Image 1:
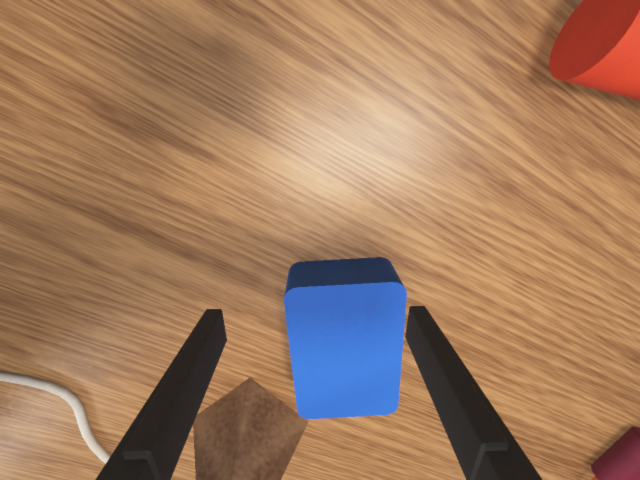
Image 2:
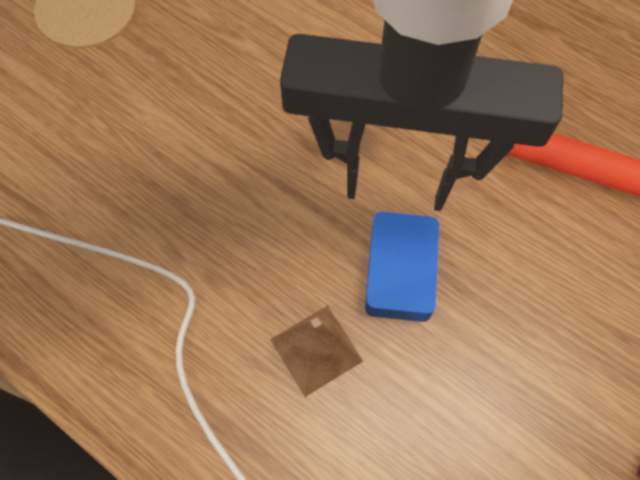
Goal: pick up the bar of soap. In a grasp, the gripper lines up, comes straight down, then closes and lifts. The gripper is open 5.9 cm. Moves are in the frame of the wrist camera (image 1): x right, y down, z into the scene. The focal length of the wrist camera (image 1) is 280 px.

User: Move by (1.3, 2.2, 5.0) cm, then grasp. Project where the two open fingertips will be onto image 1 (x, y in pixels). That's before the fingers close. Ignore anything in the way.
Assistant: (285, 338) and (402, 336)

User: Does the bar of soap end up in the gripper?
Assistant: Yes

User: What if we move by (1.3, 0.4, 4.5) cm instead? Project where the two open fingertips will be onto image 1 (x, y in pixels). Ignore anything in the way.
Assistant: (282, 305) and (404, 303)
